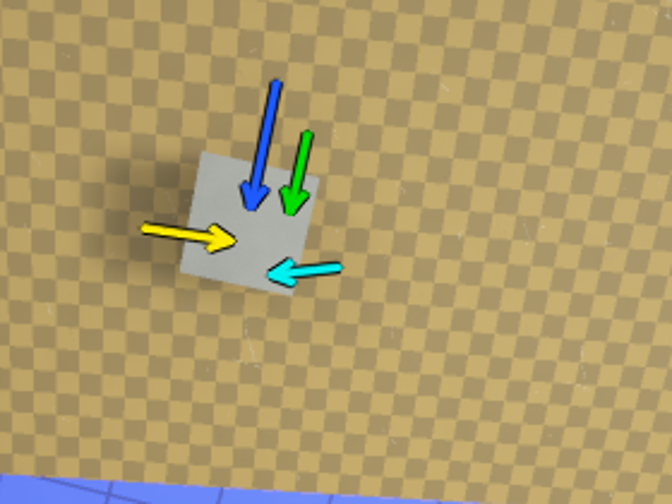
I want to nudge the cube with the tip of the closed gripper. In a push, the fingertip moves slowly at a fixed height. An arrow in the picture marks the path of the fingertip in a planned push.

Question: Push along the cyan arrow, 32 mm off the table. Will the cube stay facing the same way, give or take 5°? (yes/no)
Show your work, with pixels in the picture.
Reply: The push goes from [338, 267] to [272, 274].
In the picture, it goes mostly left.
The center of mass is at [246, 223].
The push's line passes below the center of mass.
Pushing left, below the center of mass, turns it clockwise.
Answer: no
